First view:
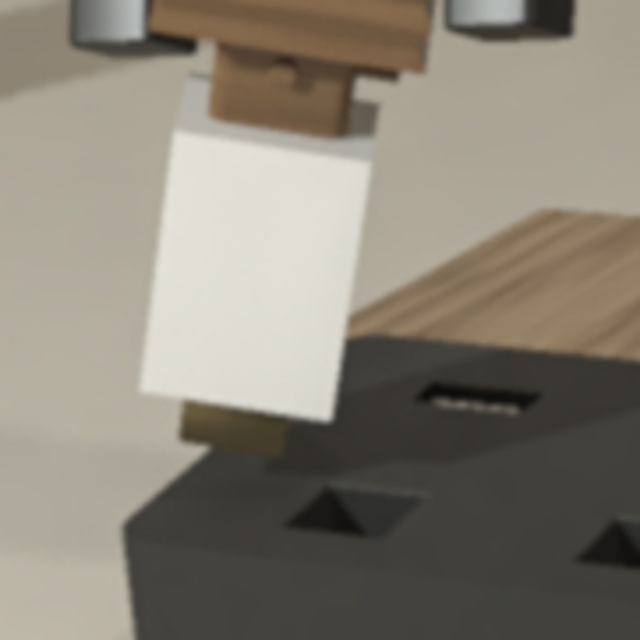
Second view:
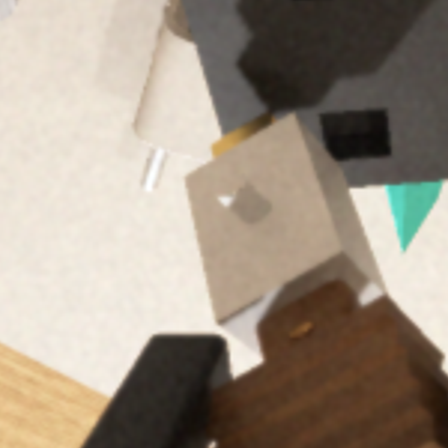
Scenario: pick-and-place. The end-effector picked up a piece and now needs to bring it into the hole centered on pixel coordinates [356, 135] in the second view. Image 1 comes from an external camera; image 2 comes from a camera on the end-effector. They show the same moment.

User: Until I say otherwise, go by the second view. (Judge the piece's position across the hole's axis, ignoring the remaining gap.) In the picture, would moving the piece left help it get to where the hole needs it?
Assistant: No
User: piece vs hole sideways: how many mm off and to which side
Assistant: 15.4 mm, left
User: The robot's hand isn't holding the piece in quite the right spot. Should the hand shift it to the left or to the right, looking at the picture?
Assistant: It should shift it to the right.
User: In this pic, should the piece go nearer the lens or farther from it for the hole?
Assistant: Farther
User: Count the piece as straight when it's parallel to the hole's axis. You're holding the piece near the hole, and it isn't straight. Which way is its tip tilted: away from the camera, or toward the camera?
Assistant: away
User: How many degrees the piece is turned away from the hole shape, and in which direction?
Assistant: 22° counterclockwise
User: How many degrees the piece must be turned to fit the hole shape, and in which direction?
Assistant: 22° clockwise
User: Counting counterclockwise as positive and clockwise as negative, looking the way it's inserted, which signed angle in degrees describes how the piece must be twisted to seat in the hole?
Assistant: -22°
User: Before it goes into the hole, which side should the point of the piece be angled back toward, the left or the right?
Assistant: It should be angled back toward the right.
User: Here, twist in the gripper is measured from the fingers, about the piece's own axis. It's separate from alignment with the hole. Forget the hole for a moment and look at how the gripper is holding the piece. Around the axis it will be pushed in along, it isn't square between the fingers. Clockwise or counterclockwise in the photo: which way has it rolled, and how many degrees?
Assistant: counterclockwise, 22 degrees
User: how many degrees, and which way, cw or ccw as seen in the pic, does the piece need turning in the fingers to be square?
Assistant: 22° cw
